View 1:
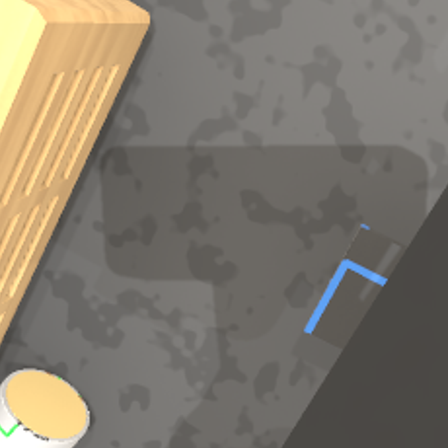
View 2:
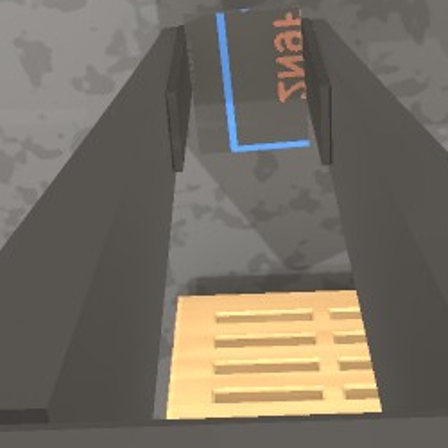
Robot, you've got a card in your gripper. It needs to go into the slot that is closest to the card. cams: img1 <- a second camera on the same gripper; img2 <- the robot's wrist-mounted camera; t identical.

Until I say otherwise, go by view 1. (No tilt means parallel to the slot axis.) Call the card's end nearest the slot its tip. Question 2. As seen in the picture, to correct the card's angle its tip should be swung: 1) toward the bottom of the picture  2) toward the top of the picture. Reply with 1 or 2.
2

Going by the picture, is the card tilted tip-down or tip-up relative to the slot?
tip-down

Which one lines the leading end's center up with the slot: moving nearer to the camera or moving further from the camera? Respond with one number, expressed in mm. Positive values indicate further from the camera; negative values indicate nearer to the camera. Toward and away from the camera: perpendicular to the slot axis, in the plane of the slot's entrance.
-0.2

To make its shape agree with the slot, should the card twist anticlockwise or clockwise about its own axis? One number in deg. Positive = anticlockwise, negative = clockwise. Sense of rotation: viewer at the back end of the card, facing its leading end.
-0.4

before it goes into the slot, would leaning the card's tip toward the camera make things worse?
yes

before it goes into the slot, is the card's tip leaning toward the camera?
yes
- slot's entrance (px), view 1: (70, 129)
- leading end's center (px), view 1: (332, 278)
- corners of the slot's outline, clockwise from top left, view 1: (94, 70), (100, 70), (48, 184), (41, 187)
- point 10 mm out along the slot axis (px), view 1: (120, 158)
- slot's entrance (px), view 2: (265, 340)
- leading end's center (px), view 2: (254, 148)
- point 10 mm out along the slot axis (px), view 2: (263, 308)
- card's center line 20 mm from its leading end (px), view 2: (246, 64)
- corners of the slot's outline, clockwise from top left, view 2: (216, 337), (314, 334), (315, 342), (215, 345)
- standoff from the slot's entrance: 54.7 mm
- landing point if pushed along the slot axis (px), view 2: (265, 339)
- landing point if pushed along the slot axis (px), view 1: (71, 129)
